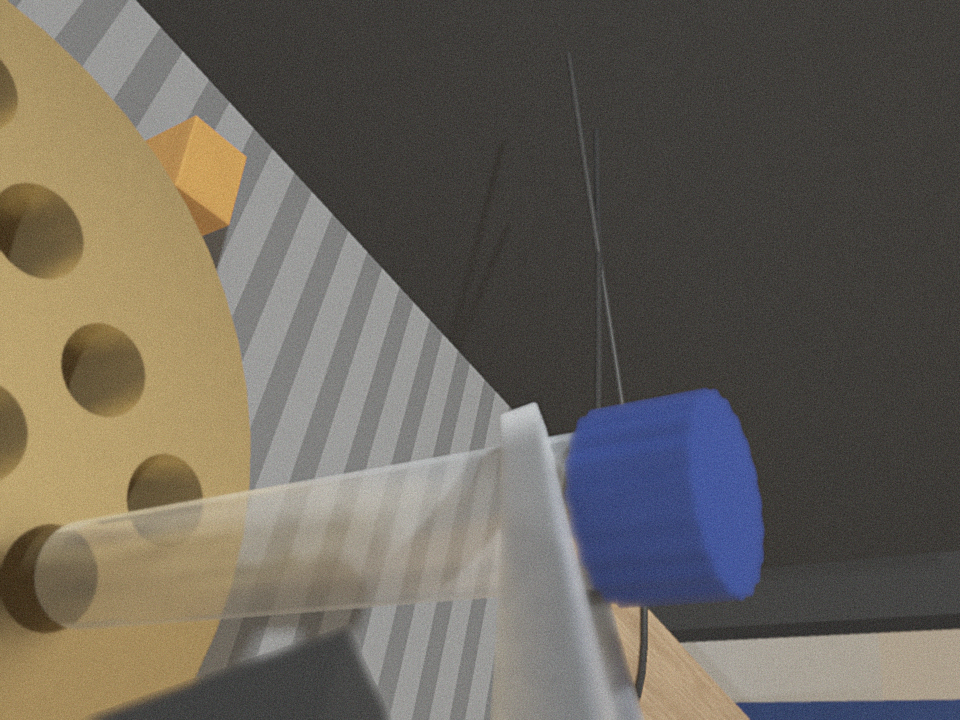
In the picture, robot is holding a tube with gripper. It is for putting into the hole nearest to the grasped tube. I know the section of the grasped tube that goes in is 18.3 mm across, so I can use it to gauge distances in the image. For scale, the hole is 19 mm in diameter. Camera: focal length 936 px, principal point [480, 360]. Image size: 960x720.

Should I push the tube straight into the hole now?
Yes. It's lined up and straight, so slide it straight in.
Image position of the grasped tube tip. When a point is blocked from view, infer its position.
[80, 574]
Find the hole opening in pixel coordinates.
[50, 577]
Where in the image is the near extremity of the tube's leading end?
[36, 581]
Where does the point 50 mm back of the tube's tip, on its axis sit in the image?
[292, 547]
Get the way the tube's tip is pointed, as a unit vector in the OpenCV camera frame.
[-0.83, 0.20, 0.52]
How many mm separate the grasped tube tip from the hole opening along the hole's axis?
9 mm
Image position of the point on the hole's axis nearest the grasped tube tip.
[80, 573]
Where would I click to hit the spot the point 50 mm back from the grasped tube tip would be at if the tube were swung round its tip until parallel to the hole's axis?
[292, 546]
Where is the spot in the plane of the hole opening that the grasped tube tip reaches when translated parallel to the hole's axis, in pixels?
[51, 578]
